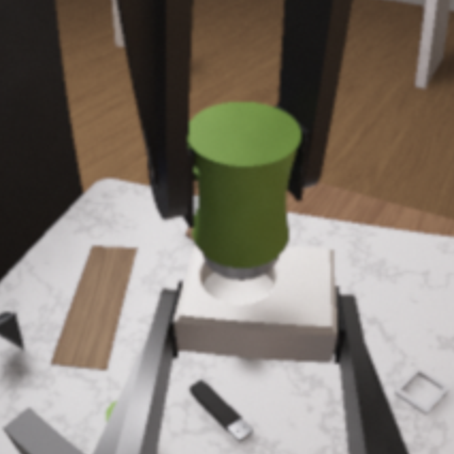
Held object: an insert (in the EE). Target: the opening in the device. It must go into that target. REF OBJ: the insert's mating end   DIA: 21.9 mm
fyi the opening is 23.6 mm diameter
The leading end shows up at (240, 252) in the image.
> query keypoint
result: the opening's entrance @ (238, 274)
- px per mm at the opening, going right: 3.3

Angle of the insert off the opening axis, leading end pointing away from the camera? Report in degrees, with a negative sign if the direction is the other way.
4
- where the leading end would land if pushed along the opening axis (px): (241, 289)
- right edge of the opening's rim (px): (276, 274)
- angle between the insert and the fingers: 6 deg
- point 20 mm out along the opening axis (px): (238, 225)
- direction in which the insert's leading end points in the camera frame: [-0.05, 0.85, 0.52]

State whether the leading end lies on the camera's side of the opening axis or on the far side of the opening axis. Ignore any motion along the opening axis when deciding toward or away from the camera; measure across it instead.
camera's side

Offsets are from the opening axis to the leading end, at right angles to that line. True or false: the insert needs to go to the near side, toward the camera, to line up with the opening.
False
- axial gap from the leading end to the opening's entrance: 15.5 mm
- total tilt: 4 deg
